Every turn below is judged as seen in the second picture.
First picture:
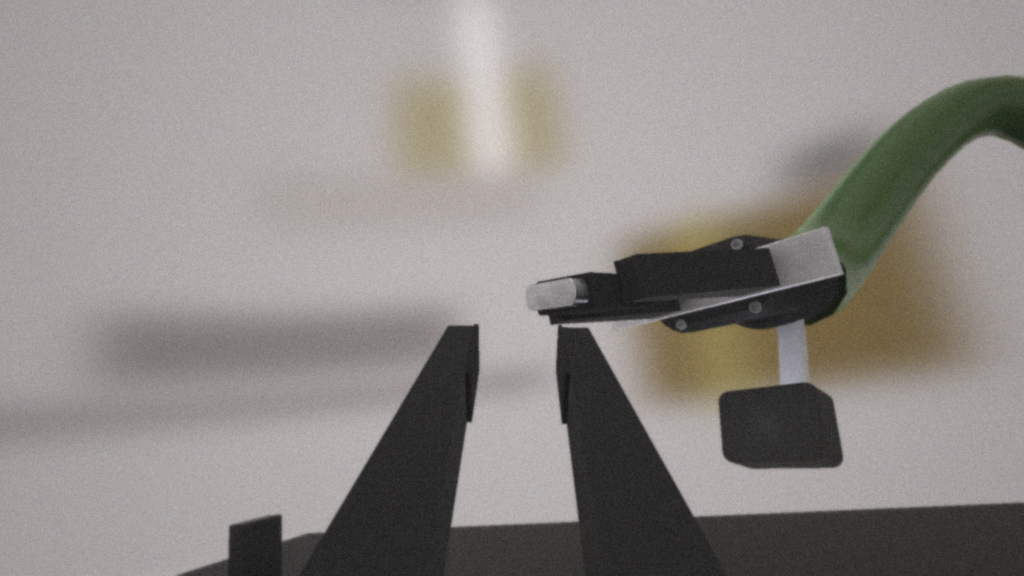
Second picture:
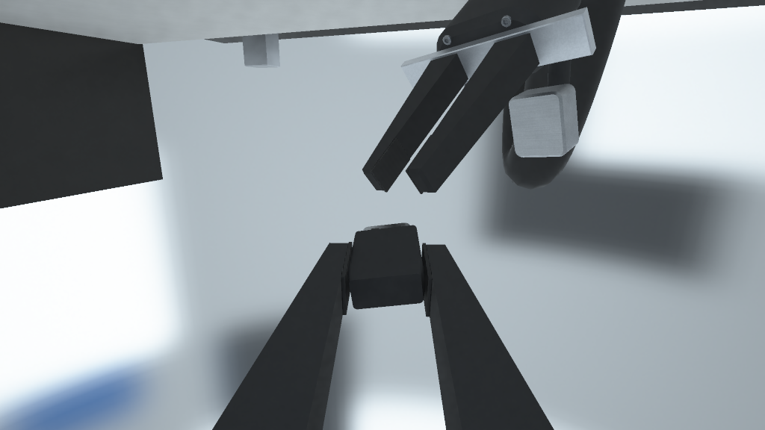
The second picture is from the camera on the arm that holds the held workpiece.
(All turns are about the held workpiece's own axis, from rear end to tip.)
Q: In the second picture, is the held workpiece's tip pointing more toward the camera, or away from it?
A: Away
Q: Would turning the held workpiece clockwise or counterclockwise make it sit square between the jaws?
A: Clockwise
